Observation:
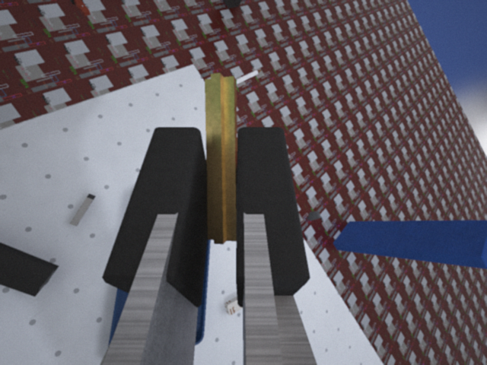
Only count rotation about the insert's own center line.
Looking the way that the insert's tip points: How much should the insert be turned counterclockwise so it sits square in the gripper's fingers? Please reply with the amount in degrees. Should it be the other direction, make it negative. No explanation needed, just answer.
-13
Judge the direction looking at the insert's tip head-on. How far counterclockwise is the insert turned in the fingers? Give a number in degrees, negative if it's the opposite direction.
-13
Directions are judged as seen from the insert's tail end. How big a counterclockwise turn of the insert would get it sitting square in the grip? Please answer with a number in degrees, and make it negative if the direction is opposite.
-13
